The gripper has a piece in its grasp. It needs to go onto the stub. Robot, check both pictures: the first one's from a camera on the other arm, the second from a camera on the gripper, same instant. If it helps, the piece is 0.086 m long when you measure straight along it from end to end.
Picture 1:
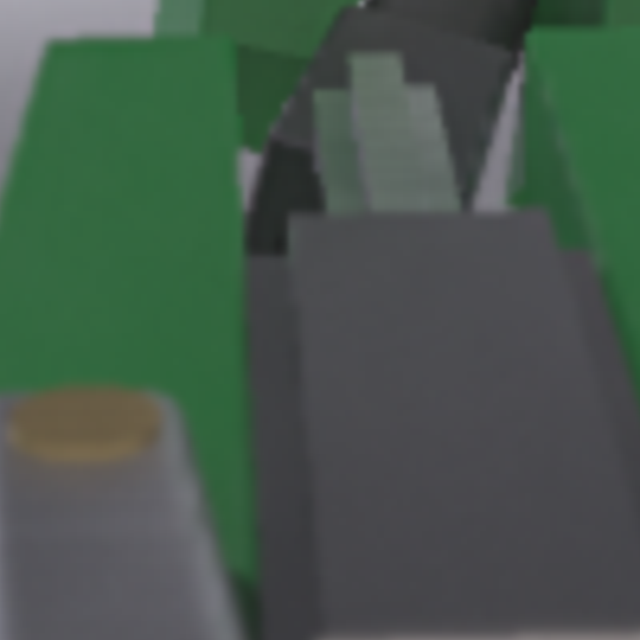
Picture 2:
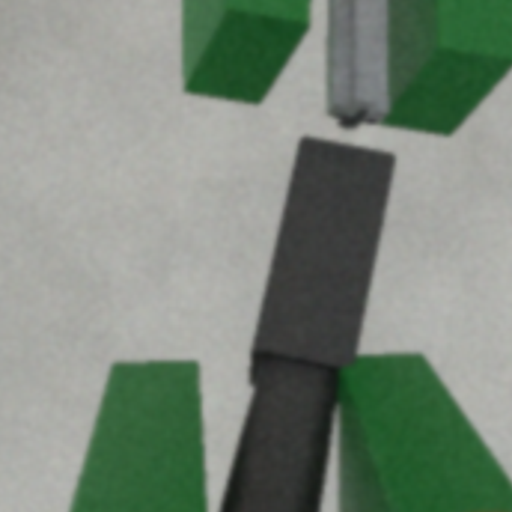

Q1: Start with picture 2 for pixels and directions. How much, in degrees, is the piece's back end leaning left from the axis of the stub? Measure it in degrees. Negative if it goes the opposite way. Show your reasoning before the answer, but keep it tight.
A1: Leading end at (345, 166)
30 mm back along its center line: (284, 445)
If it were straight, that would be at (344, 456)
The difference has a component of 59.4 px left
At about 10.78 px/mm, that's 59.4 / 10.78 = 5.5 mm
Its back end leans asin(5.5 / 30) = 11° that way, so its leading end points right
Answer: +11
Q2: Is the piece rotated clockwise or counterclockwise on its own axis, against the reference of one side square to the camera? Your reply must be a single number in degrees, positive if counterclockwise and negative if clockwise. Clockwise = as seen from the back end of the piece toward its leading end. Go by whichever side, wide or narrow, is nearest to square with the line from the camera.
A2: +1
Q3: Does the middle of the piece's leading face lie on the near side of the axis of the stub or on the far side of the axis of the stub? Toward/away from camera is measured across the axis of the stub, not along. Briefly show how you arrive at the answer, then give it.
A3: Picture 2: leading end at (345, 166), stub at (356, 119)
Picture 1: leading end at (339, 256), stub at (373, 107)
Let g be the gap along the axis, d the offset away from picture 2's camera, and s the offset to the right in picture 2
s ≈ -1.2 mm
In picture 2 it looks 4.6 mm out along the axis: 0.88 g + 0.47 d = 4.6
In picture 1 it looks -6.5 mm out along the axis: 0.31 g - 0.83 d + 0.46 s = -6.5
Solving: g = 1.2 mm, d = 7.6 mm
Answer: far side
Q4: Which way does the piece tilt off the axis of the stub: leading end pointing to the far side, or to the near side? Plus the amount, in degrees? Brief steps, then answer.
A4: If it were straight, the piece would be seen about 64° from end-on
It's seen about 61° from end-on
Its back end leans 64 - 61 = 3° to the near side, so its leading end points to the far side
Answer: 3° to the far side
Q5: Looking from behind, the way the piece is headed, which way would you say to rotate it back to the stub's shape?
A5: Clockwise.
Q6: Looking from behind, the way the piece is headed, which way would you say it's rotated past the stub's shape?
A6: Counterclockwise.
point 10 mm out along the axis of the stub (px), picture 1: (362, 44)
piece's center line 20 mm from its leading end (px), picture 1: (397, 128)
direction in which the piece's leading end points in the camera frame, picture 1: [-0.14, 0.27, -0.95]
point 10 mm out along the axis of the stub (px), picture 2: (357, 215)
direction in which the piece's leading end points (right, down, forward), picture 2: [0.21, -0.90, 0.38]
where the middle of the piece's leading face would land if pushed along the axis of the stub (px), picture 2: (345, 156)
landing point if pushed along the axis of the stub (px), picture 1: (340, 265)
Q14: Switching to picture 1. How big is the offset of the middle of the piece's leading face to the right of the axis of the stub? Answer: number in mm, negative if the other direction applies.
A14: -2.5
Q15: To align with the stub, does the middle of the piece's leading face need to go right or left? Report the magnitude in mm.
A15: 2.5 mm right
